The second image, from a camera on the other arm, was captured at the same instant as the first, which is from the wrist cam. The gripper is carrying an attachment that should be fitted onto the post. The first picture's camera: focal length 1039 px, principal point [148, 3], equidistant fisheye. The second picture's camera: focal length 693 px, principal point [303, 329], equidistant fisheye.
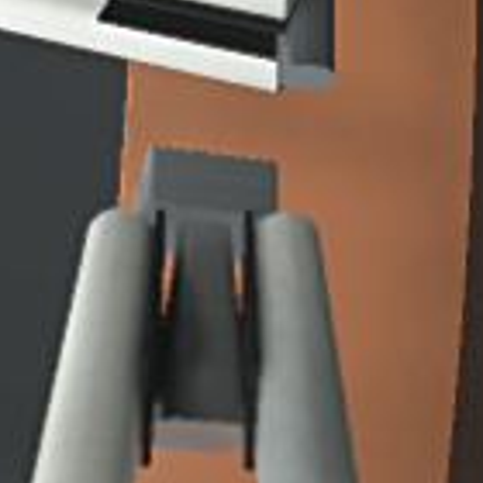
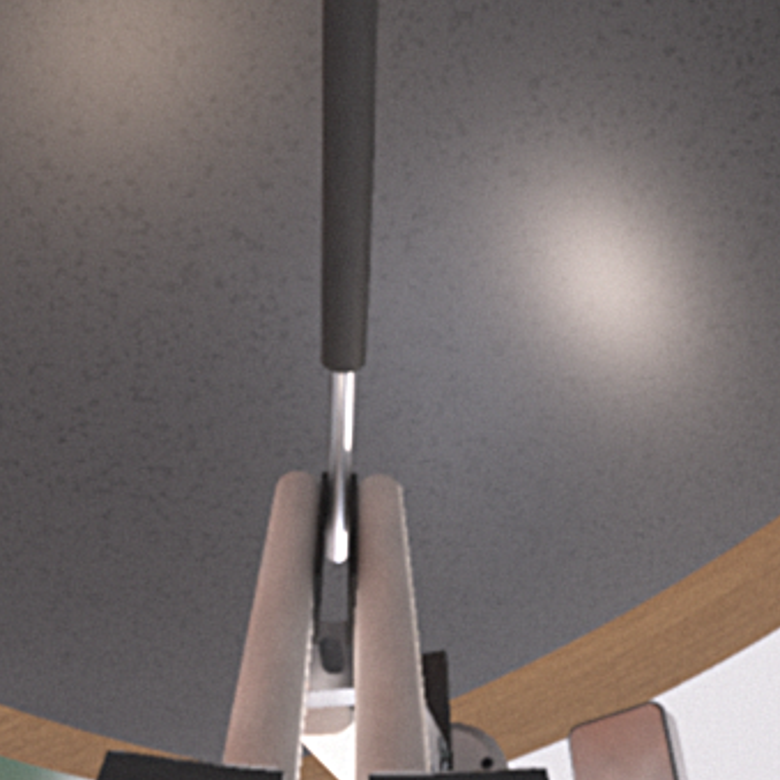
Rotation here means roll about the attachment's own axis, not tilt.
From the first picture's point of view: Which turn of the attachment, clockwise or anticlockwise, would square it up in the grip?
anticlockwise

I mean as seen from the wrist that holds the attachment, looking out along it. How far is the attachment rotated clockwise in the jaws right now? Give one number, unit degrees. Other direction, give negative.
11

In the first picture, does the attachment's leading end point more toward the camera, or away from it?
away
